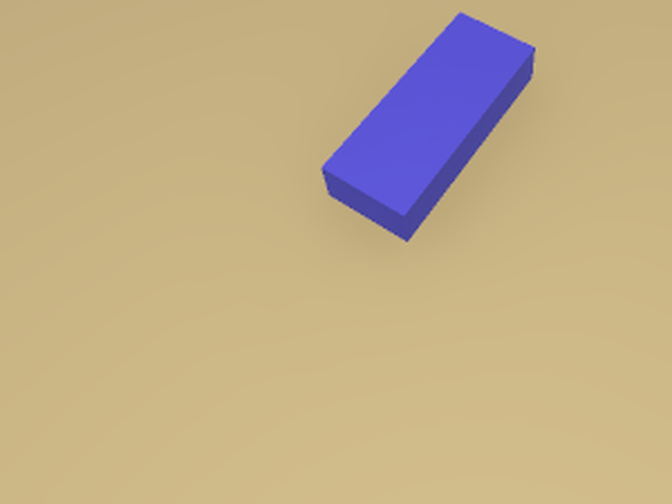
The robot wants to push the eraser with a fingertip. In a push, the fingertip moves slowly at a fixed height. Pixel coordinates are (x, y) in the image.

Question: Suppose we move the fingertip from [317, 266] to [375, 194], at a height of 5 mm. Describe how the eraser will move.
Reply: It slides along with almost no turn.
